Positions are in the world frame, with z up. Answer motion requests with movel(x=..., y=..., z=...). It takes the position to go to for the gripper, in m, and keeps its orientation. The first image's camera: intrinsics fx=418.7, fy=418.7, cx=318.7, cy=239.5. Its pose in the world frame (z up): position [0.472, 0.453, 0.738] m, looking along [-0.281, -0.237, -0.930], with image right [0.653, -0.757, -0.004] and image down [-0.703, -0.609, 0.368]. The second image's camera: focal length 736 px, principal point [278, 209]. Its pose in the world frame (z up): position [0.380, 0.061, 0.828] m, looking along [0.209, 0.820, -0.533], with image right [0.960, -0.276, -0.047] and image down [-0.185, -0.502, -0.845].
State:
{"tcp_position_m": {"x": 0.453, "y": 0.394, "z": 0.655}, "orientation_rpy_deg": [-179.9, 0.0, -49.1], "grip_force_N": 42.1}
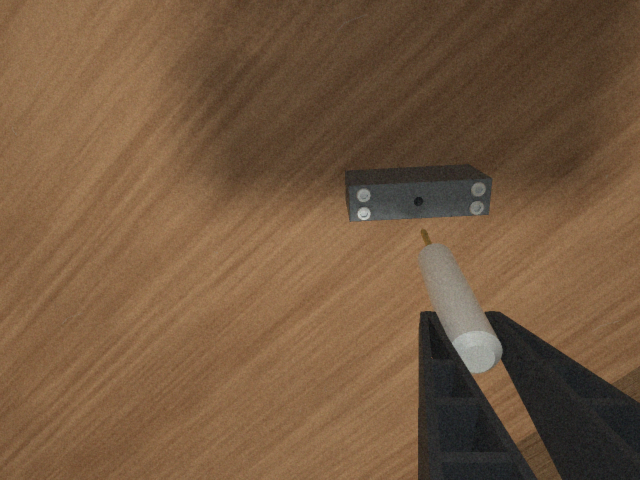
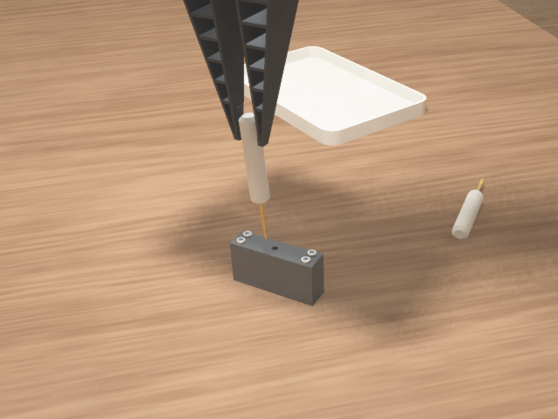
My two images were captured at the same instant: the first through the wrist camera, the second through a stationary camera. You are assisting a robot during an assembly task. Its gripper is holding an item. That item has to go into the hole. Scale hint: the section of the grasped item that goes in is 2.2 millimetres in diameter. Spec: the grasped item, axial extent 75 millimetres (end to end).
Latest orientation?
[-179.9, 0.0, -49.1]
